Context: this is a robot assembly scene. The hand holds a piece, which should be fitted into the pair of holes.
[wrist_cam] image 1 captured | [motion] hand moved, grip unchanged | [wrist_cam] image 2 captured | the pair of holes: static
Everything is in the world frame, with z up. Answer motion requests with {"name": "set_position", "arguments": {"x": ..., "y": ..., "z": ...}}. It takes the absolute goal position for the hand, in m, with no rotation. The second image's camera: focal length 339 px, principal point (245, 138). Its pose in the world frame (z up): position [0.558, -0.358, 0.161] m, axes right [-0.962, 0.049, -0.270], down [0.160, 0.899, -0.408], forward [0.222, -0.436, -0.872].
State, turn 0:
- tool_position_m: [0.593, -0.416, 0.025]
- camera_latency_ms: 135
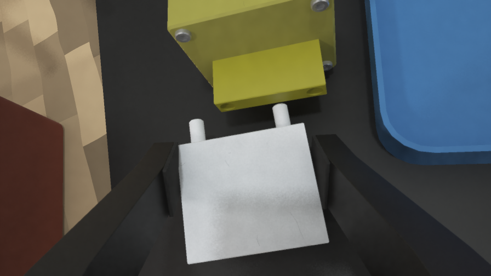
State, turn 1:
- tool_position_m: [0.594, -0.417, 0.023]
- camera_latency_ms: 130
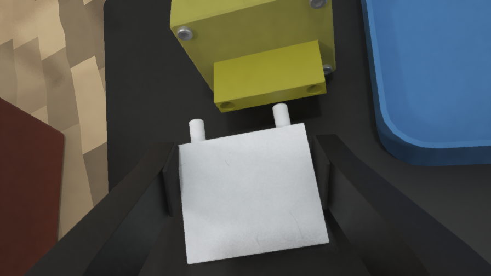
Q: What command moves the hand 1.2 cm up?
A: {"name": "set_position", "arguments": {"x": 0.594, "y": -0.417, "z": 0.035}}

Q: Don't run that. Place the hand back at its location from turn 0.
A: {"name": "set_position", "arguments": {"x": 0.593, "y": -0.416, "z": 0.025}}

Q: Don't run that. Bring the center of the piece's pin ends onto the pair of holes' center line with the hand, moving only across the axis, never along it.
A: {"name": "set_position", "arguments": {"x": 0.577, "y": -0.417, "z": 0.027}}
